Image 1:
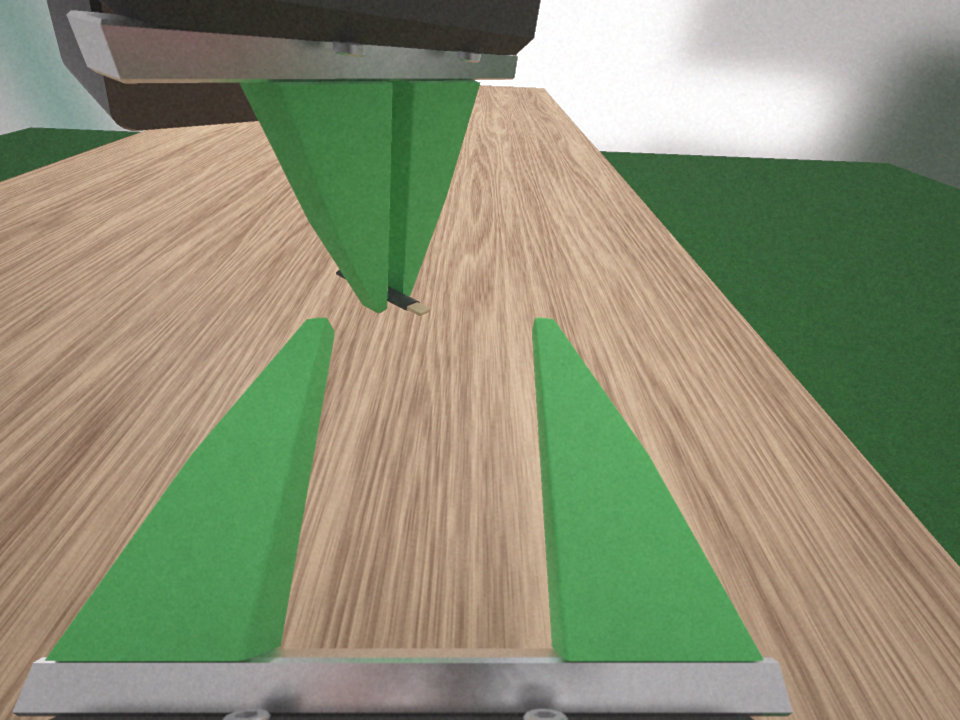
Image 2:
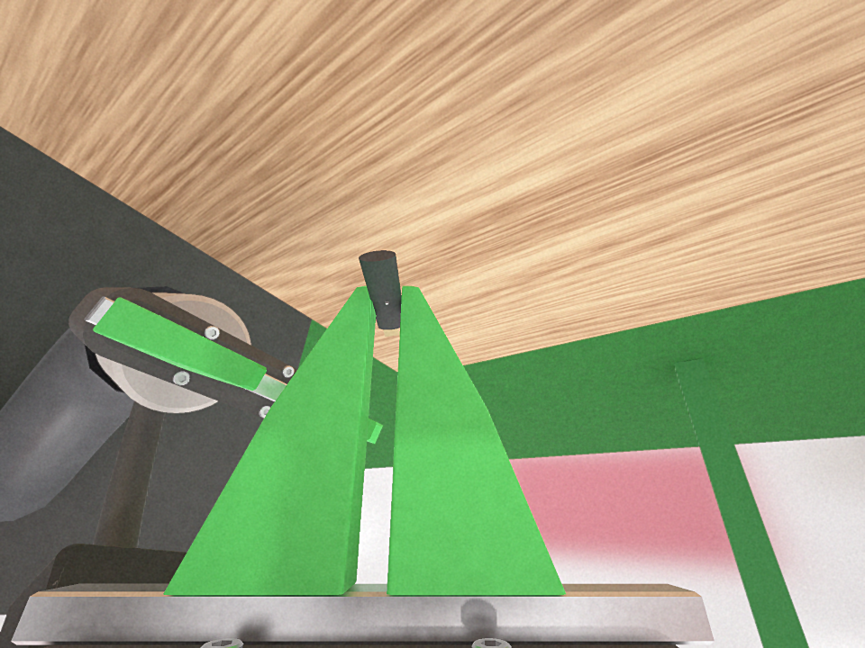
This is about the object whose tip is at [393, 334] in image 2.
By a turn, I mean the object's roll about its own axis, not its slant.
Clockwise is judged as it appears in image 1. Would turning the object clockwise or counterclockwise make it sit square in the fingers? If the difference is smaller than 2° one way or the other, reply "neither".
counterclockwise
